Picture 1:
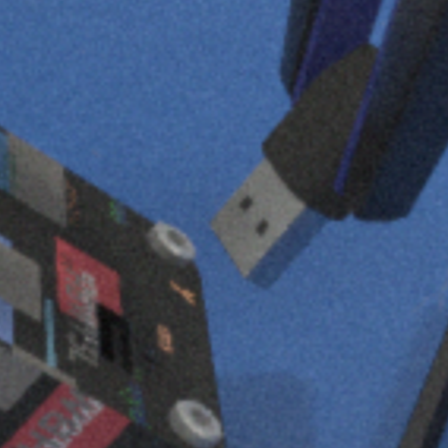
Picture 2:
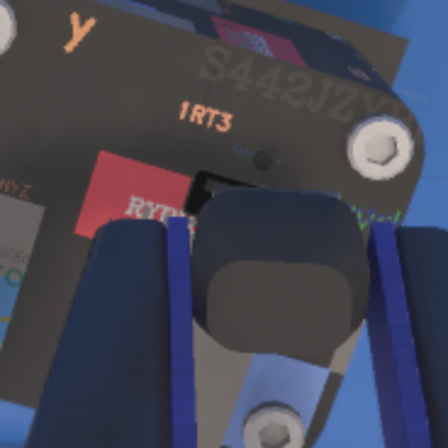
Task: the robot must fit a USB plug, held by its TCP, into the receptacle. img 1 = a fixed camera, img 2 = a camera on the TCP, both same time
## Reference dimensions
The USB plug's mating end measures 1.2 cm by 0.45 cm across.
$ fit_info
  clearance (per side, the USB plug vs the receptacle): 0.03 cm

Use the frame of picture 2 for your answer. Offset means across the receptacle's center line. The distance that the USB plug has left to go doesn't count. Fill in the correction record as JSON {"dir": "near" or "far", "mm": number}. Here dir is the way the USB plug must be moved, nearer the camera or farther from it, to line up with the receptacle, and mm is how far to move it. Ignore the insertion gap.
{"dir": "far", "mm": 4.0}
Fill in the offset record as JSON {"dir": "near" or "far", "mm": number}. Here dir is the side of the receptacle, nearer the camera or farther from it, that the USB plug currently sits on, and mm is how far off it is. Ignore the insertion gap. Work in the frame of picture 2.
{"dir": "near", "mm": 4.0}
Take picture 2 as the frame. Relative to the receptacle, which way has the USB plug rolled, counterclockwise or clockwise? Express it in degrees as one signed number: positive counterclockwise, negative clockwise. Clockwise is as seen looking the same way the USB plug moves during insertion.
15.5
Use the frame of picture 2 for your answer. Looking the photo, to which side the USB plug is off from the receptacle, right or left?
Right
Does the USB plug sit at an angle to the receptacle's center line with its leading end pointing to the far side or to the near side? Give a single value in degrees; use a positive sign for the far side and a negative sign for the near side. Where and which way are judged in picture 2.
3.7
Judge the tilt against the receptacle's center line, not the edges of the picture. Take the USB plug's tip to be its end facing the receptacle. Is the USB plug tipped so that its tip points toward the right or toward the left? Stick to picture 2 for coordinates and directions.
Its tip points toward the right.
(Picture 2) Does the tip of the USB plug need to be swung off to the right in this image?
No.
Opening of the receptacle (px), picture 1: (115, 338)
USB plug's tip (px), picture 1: (237, 257)
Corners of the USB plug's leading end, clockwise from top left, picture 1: (207, 223), (233, 236), (268, 291), (242, 278)
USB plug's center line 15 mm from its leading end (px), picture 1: (315, 166)
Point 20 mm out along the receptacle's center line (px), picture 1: (219, 225)
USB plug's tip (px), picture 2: (275, 210)
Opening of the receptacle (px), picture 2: (246, 206)
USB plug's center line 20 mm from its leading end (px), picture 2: (277, 270)
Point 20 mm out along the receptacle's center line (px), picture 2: (264, 265)
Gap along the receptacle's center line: 17.7 mm
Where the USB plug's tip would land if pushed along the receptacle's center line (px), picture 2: (257, 164)
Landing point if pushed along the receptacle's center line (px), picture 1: (146, 355)
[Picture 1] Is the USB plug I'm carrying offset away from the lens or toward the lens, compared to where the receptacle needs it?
It's offset away from the lens.
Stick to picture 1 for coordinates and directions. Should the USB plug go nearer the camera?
Yes
